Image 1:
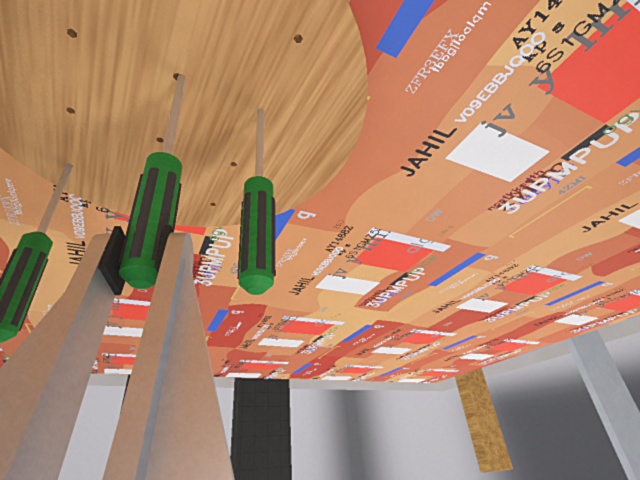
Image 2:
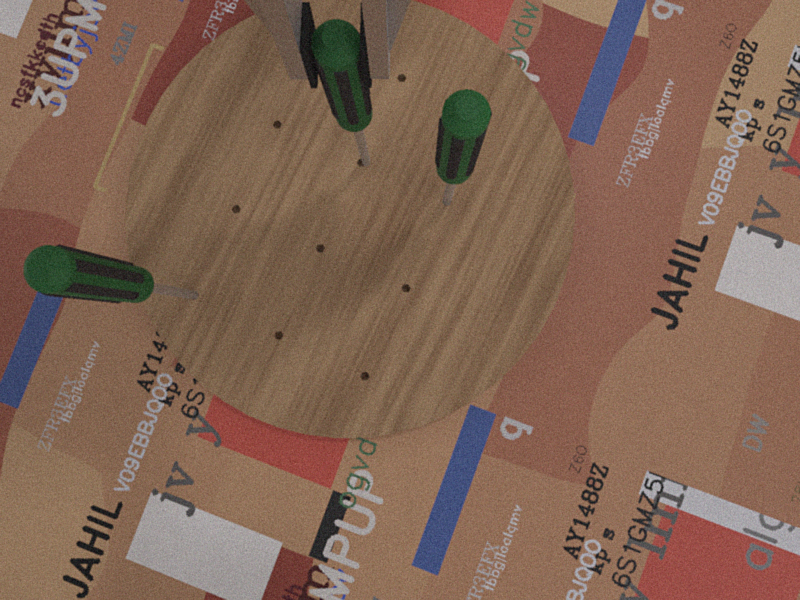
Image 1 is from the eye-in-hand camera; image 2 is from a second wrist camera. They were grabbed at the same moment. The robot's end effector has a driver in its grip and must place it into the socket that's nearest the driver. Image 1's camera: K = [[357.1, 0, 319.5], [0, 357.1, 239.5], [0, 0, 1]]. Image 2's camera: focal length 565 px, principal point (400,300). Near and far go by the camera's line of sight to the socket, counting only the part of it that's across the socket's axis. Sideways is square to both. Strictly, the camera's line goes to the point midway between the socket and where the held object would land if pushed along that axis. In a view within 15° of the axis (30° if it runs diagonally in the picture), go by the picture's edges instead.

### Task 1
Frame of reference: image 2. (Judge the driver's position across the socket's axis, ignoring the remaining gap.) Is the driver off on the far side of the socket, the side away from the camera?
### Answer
No
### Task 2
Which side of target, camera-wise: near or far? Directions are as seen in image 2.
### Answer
Near.
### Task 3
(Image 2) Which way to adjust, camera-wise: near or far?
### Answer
Far.
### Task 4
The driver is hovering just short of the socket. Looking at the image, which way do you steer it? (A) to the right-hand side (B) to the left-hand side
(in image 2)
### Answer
B
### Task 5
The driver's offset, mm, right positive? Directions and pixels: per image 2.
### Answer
1.9 mm
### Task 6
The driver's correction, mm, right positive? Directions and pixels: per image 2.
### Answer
-1.9 mm
